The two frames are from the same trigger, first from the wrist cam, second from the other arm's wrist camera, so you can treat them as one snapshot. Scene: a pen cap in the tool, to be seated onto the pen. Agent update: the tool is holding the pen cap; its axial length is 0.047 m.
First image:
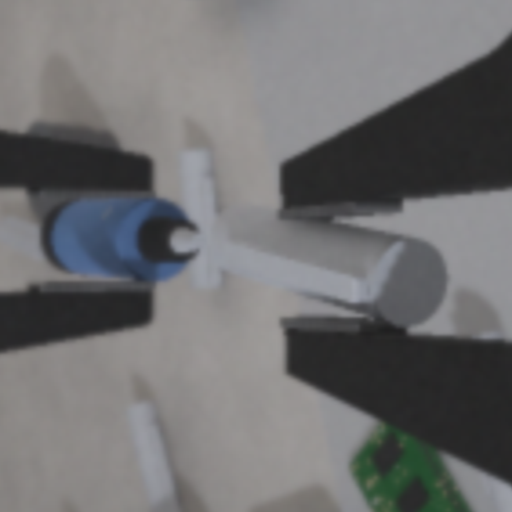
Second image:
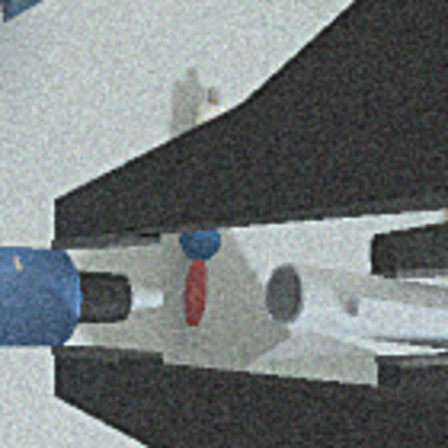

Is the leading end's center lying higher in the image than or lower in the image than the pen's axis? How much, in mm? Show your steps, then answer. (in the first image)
Leading end at [240, 238], pen at [199, 241]
Gap along the axis ≈ 23.1 mm
Pushed straight on, it lands at [181, 236]
Its miss has a component of 4.0 px up in the image
Scale that way ≈ 5.44 px/mm
Offset = 4.0 / 5.44 = 0.7 mm
Answer: higher, 0.7 mm
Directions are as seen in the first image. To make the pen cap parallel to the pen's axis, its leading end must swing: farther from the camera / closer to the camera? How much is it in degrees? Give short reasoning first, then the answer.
Leading end at [240, 238]
30 mm back along its center line: [340, 264]
If it were straight, that would be at [338, 241]
The difference has a component of 4.1 px farther from the camera
At about 5.97 px/mm, that's 4.1 / 5.97 = 0.7 mm
Its rear end leans asin(0.7 / 30) = 1° that way, so its leading end points closer to the camera
Answer: farther, 1°
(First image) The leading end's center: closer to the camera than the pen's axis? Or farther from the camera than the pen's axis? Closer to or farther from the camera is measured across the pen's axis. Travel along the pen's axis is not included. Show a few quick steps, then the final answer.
The first image: leading end at [240, 238], pen at [199, 241]
The second image: leading end at [283, 294], pen at [159, 298]
Let g be the gap along the axis, d the offset away from the first image's camera, and s the offset downward in the first image
s ≈ -0.7 mm
In the first image it looks 6.7 mm out along the axis: 0.44 g + 0.9 d = 6.7
In the second image it looks 21.9 mm out along the axis: 0.87 g - 0.49 d + 0.02 s = 21.9
Solving: g = 23.0 mm, d = -3.8 mm
Answer: closer
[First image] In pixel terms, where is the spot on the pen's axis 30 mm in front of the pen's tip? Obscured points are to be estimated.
[280, 244]
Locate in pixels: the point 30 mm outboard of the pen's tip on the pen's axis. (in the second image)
[303, 299]
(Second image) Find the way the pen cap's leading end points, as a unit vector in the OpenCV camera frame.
[-0.94, -0.15, -0.32]
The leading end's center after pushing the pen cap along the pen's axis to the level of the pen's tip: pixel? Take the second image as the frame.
[170, 293]
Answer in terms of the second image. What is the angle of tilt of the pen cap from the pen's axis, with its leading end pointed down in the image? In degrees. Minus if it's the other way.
-7
